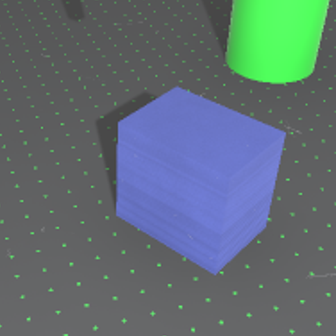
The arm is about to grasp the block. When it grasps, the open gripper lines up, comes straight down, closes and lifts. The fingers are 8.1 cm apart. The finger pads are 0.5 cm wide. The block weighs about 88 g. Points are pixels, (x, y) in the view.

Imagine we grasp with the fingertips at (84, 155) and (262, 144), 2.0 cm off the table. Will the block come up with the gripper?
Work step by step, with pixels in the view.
Way in: clear.
The fingers overlap it by 2.9 cm from their tips.
They meet a corner or a slope.
That's too steep for friction to hold.
Answer: No.
